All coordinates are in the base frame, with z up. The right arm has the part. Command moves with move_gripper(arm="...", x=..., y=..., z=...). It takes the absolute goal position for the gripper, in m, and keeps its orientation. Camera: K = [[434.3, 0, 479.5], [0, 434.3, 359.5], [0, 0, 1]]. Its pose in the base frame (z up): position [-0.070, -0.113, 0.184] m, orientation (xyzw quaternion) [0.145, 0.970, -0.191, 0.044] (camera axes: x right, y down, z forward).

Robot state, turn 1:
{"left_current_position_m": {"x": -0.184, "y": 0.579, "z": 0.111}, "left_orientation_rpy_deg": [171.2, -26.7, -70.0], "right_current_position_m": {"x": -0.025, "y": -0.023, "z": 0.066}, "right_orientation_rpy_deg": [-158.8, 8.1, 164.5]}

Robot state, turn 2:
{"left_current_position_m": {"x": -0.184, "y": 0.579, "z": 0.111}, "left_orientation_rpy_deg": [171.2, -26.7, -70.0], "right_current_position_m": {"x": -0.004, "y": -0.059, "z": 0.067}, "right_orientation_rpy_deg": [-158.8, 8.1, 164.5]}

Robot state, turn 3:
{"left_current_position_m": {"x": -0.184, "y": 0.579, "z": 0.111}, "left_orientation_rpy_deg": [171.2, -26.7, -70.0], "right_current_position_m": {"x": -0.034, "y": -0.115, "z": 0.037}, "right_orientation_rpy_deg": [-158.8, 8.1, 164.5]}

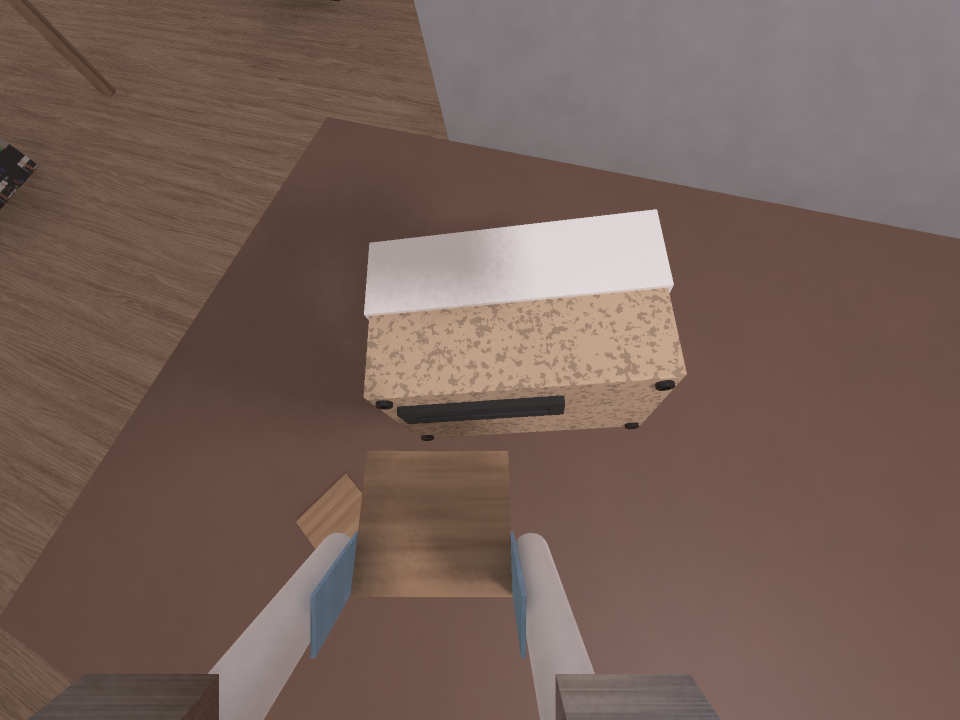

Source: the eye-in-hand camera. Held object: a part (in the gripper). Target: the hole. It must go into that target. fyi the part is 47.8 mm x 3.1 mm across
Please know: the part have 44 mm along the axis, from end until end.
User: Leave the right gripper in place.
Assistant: move_gripper(arm="right", x=-0.034, y=-0.115, z=0.037)
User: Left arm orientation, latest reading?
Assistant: [171.2, -26.7, -70.0]
